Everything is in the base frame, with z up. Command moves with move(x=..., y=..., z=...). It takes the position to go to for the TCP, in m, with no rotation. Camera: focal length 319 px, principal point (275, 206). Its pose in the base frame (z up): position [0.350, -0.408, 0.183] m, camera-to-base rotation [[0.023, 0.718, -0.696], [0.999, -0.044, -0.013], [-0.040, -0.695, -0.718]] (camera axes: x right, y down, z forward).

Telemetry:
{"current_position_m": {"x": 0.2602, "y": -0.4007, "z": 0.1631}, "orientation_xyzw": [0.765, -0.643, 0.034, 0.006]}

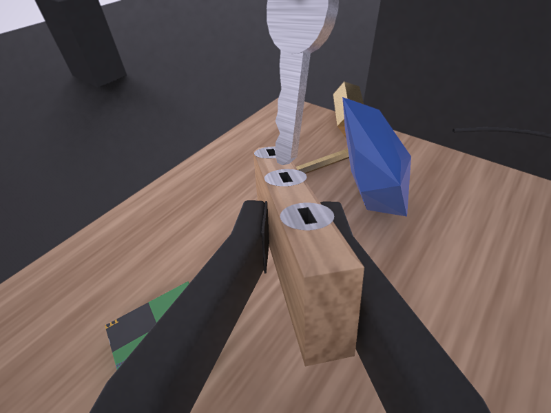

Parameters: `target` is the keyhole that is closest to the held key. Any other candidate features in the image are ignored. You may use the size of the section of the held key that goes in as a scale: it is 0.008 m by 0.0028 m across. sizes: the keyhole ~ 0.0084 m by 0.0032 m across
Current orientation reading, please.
[0.765, -0.643, 0.034, 0.006]
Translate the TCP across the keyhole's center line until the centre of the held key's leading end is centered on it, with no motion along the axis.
move(x=0.2536, y=-0.4000, z=0.1611)
